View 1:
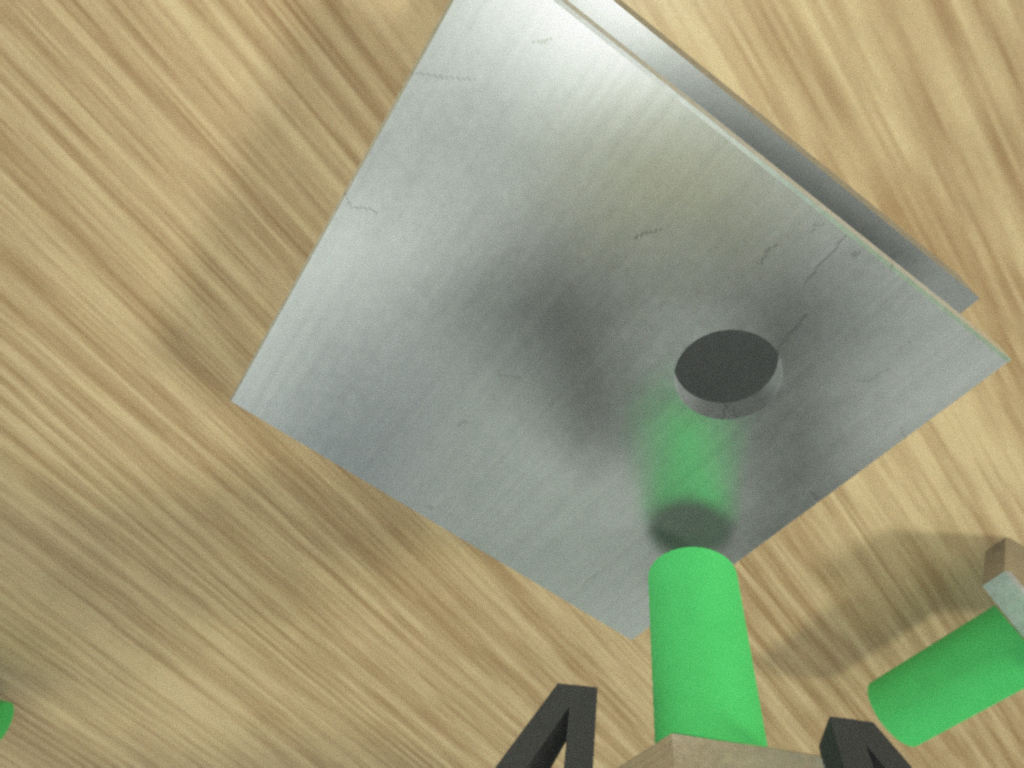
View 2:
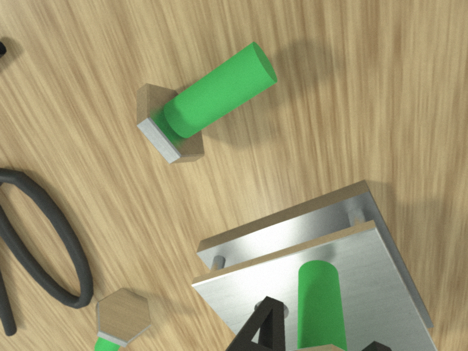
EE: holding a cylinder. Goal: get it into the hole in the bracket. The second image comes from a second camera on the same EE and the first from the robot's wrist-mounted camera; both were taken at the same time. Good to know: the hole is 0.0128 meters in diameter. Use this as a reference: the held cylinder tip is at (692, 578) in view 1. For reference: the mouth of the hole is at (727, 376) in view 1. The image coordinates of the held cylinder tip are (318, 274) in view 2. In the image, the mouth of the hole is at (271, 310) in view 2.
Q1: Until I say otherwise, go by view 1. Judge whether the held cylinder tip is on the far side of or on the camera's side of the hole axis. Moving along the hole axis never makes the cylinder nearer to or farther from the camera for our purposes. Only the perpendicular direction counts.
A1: far side

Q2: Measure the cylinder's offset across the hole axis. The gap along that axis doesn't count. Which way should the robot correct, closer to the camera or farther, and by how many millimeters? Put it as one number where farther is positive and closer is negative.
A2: -29 mm

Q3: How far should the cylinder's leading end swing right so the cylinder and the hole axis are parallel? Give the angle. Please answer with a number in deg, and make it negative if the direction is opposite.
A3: 1
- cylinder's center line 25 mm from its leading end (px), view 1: (711, 752)
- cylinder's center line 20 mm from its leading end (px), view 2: (321, 333)
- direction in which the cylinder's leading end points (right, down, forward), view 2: [0.17, -0.52, 0.84]
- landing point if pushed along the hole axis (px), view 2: (317, 262)
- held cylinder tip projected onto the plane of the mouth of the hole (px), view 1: (690, 553)

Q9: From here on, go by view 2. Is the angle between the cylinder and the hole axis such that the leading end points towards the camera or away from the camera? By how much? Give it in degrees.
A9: 0°
